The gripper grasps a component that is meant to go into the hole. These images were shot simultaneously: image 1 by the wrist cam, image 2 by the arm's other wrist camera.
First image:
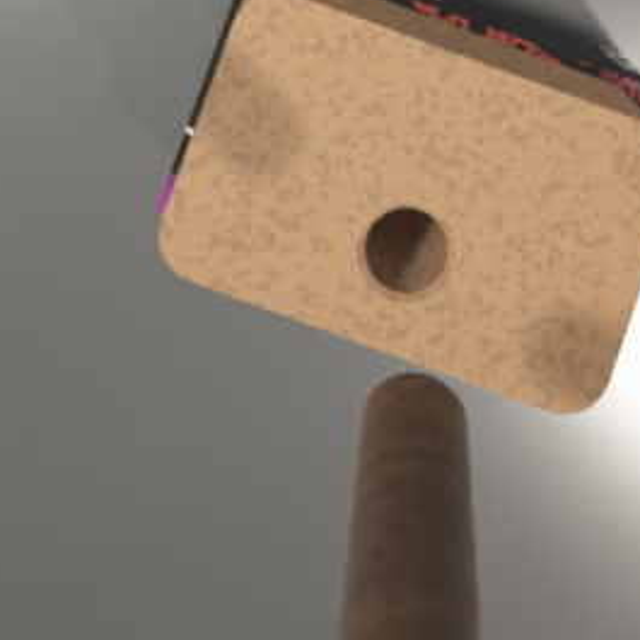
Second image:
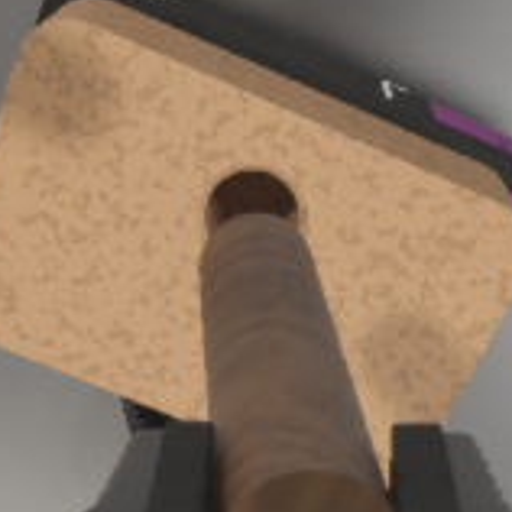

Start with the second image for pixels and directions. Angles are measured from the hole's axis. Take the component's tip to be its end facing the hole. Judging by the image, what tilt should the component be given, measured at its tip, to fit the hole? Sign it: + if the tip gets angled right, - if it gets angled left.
5°
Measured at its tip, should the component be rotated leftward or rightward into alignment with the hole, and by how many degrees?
Rightward, 5°
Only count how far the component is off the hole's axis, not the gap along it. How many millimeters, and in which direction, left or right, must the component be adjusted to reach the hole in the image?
3 mm, left
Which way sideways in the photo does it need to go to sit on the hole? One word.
left
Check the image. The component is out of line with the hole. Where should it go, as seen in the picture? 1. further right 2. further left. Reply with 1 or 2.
2
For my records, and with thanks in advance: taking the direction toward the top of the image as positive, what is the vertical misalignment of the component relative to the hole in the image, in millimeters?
+7 mm
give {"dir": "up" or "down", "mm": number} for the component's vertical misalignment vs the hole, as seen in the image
{"dir": "up", "mm": 7}
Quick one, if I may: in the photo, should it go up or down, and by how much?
Down, 7 mm
